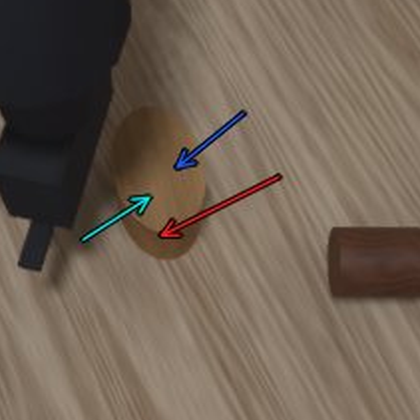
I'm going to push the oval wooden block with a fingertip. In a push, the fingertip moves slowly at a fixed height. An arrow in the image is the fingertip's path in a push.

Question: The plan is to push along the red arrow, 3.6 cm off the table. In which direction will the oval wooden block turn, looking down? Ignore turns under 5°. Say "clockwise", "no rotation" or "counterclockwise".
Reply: clockwise
